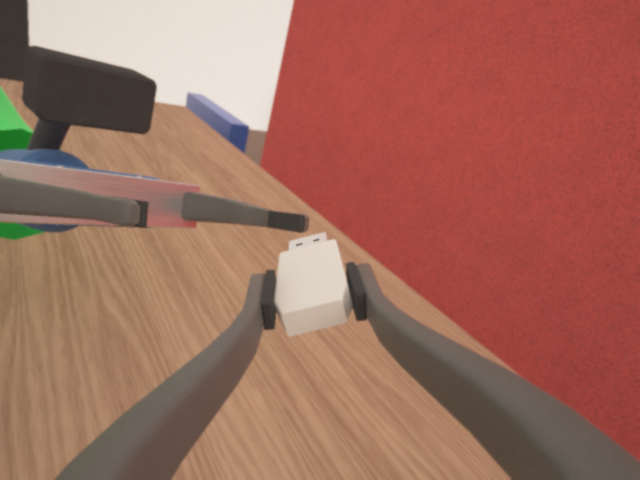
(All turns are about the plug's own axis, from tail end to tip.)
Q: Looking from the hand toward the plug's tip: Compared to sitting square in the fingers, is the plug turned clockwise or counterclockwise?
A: Counterclockwise
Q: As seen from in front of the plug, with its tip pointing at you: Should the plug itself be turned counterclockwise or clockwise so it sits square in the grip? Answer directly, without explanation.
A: Counterclockwise
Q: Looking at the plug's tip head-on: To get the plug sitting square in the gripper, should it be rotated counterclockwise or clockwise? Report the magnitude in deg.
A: 9.7° counterclockwise
